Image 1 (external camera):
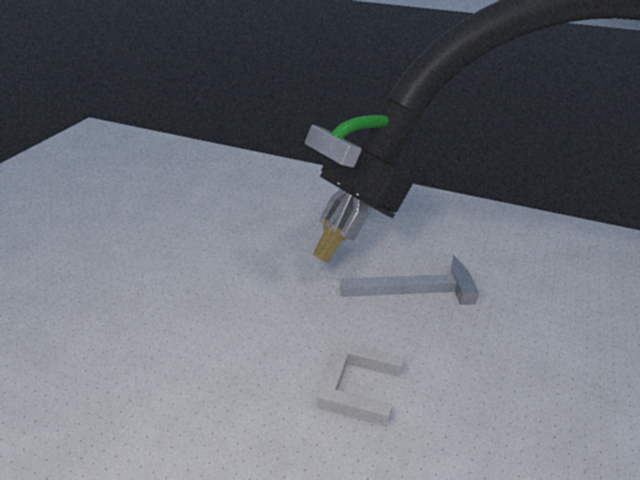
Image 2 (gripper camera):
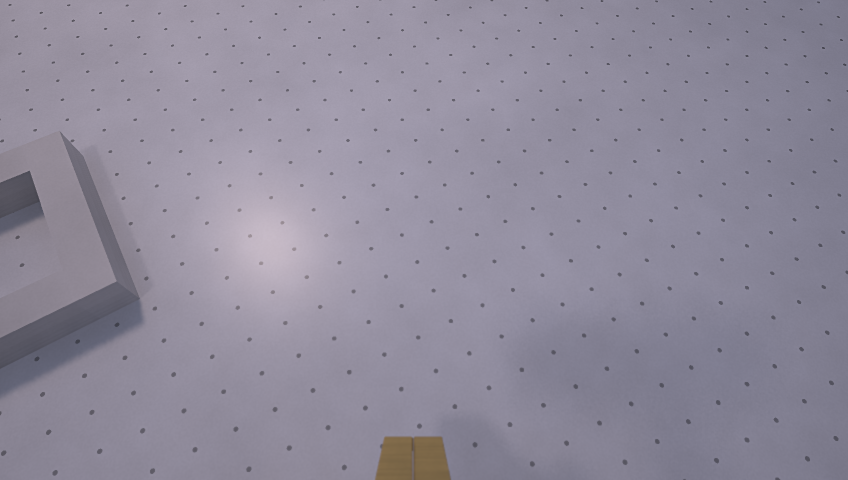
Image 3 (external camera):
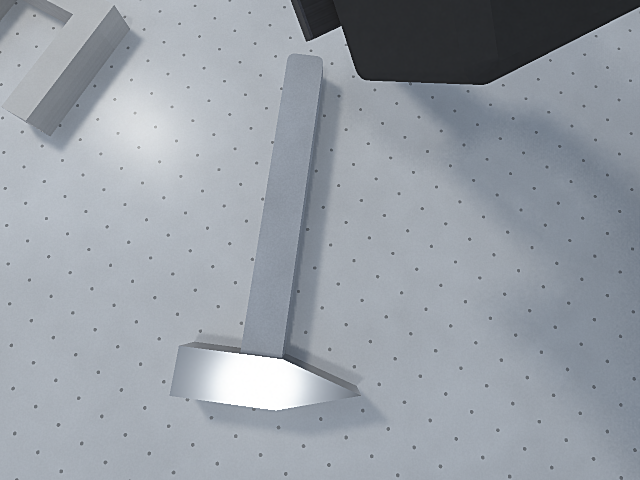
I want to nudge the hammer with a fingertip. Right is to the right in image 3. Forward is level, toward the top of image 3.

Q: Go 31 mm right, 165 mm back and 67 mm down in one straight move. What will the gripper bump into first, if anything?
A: The table
